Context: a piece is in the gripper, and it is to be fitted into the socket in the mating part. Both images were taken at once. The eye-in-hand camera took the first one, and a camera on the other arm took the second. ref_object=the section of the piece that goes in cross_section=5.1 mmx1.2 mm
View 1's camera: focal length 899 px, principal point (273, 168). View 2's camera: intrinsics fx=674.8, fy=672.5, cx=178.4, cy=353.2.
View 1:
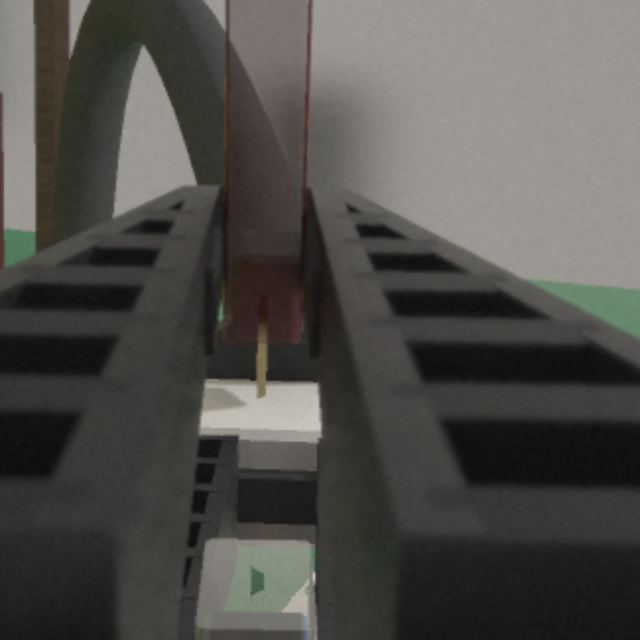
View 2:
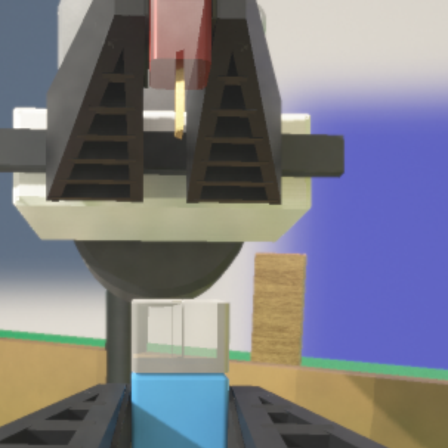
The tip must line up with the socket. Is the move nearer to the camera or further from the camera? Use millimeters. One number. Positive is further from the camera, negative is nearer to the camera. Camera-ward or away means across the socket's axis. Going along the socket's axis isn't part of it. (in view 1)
0.0
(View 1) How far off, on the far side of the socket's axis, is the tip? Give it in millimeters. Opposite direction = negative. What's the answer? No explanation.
0.0
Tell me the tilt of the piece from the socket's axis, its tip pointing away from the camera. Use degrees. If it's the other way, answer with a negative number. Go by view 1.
+8
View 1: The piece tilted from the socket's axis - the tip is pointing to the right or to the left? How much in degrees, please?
0°
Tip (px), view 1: (261, 390)
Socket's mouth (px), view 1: (257, 580)
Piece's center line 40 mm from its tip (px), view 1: (267, 89)
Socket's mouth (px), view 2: (178, 300)
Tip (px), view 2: (179, 134)
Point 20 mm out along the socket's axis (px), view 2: (178, 178)
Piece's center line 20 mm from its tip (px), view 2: (179, 12)
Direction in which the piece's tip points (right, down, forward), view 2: [0.00, 1.00, -0.03]
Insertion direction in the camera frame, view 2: [-0.01, 0.99, 0.11]
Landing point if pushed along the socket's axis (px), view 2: (177, 300)
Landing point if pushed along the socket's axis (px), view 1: (257, 580)
